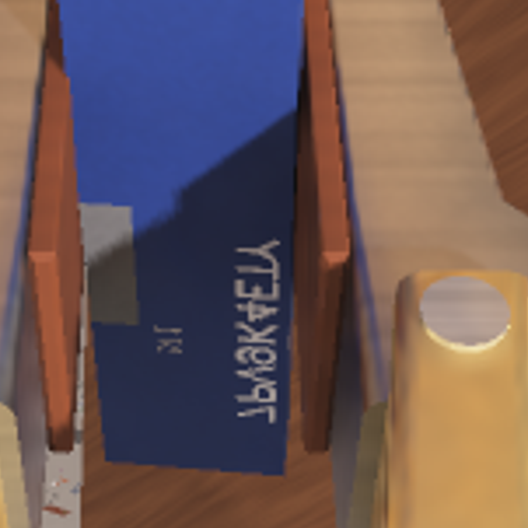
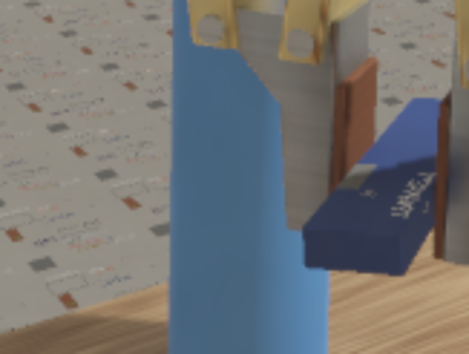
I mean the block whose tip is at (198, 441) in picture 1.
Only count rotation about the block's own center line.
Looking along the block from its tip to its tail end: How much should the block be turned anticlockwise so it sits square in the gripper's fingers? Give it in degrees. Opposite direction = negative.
-6
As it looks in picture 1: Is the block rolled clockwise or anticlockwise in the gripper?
clockwise
